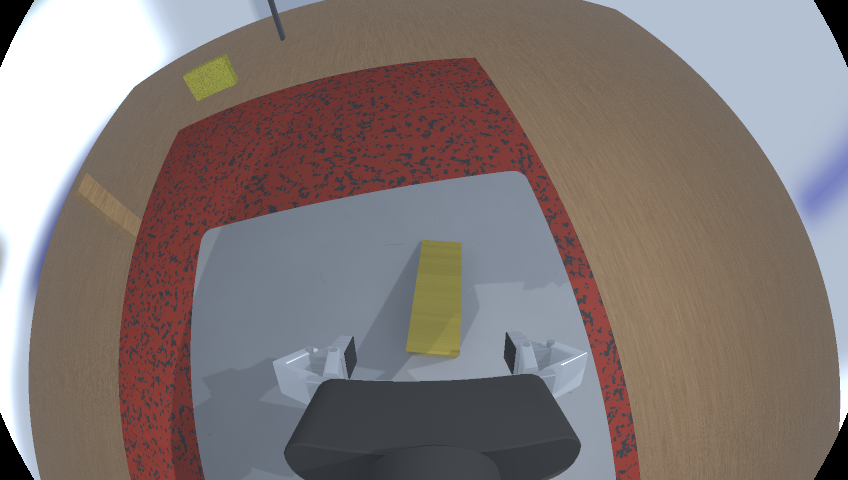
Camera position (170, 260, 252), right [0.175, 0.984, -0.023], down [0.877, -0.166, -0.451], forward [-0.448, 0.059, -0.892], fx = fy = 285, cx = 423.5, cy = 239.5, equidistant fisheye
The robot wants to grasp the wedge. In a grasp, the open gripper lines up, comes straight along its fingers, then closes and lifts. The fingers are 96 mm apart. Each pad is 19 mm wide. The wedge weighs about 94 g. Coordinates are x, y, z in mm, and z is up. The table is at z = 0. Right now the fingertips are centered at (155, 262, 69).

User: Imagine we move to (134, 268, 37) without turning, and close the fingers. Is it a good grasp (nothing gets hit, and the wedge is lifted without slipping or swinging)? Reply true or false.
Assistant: true

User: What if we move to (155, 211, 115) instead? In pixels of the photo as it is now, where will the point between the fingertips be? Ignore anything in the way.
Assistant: (326, 355)

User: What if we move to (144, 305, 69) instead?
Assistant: (492, 320)

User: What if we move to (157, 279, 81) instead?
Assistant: (458, 345)

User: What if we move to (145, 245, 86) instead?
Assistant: (397, 335)
